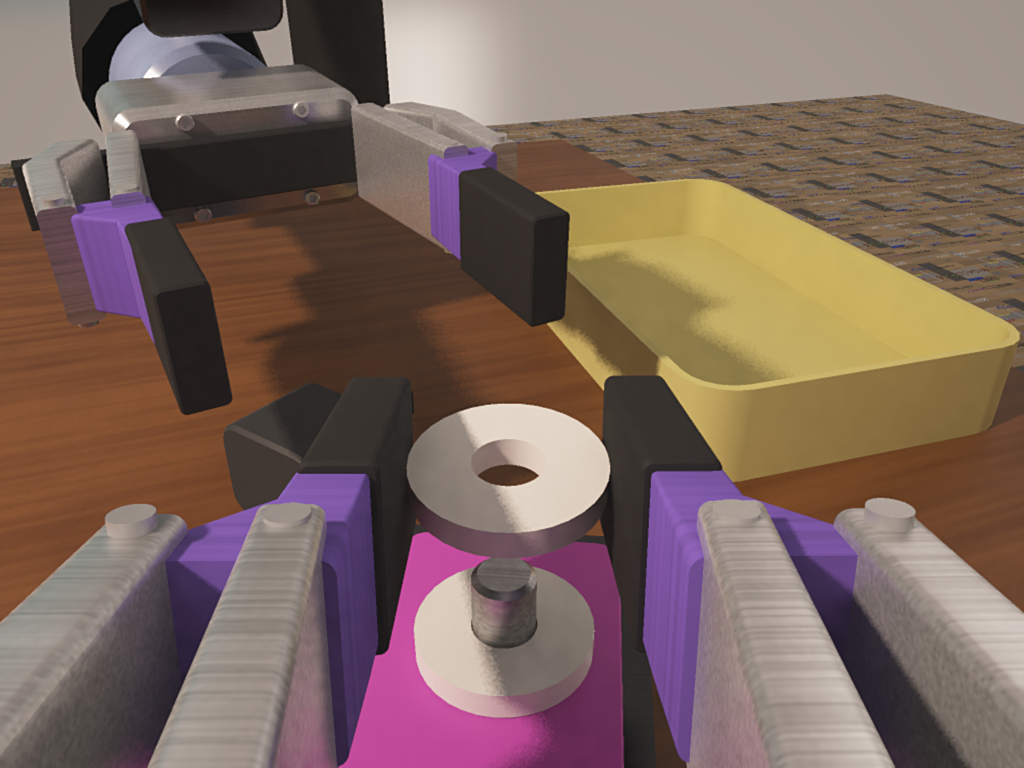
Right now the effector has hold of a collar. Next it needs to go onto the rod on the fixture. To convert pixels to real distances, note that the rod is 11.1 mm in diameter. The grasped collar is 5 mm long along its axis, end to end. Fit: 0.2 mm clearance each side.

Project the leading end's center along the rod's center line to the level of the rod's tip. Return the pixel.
(508, 571)
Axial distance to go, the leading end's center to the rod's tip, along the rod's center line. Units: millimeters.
17.1 mm
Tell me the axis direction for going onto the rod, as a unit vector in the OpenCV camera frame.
[0.00, 0.88, 0.48]
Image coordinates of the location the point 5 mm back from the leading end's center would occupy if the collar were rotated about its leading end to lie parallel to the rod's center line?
(508, 461)
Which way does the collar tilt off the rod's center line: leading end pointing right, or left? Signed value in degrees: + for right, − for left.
0
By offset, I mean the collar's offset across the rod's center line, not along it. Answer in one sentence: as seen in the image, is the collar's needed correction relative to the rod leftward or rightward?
Its needed correction is leftward.
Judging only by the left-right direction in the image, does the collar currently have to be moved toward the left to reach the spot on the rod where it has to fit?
Yes
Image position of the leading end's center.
(508, 487)
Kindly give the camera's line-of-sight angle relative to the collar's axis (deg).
49 degrees
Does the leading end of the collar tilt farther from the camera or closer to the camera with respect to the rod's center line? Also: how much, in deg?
Farther, 5 degrees
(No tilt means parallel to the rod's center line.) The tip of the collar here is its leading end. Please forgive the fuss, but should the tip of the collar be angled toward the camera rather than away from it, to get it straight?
Yes
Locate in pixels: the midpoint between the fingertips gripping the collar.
(507, 453)
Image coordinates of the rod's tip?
(503, 572)
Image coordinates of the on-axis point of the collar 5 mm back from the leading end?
(508, 462)
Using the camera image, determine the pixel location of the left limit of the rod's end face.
(477, 573)
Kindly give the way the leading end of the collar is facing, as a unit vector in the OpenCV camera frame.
[0.00, 0.83, 0.55]
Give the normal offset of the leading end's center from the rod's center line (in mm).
0.8 mm
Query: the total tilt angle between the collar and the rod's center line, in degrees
5 degrees
